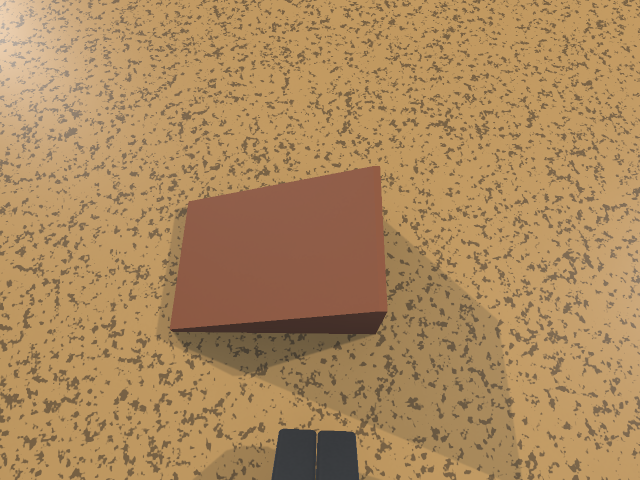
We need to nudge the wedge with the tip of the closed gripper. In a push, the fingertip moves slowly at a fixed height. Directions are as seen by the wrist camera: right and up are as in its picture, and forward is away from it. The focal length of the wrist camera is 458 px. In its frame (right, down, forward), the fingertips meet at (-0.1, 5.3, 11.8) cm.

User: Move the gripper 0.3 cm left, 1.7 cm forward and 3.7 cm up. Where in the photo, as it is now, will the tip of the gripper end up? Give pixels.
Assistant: (306, 294)

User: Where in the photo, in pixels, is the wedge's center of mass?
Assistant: (301, 256)

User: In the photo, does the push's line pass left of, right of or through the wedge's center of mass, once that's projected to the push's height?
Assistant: Through it

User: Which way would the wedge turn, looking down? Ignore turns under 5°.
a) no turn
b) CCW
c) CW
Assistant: a
